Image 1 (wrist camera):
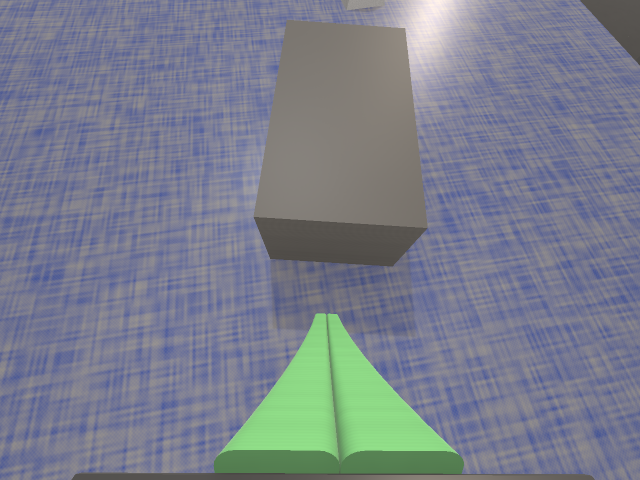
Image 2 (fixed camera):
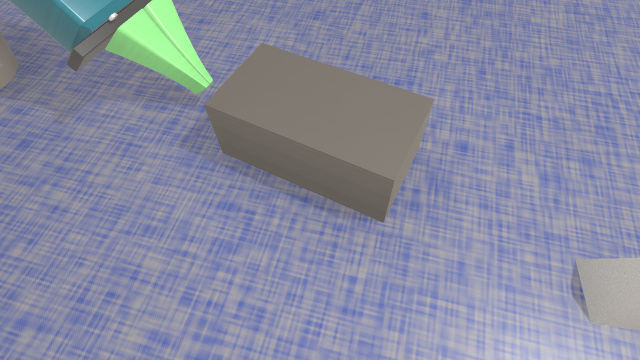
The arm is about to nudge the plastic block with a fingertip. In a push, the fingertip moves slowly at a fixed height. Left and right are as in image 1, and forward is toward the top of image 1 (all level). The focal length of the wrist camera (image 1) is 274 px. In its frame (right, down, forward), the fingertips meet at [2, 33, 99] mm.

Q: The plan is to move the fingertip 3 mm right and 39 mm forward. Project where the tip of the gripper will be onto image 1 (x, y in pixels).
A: [333, 232]

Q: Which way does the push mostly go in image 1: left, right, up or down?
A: up

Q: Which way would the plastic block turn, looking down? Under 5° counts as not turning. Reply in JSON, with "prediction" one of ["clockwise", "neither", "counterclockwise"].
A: {"prediction": "neither"}
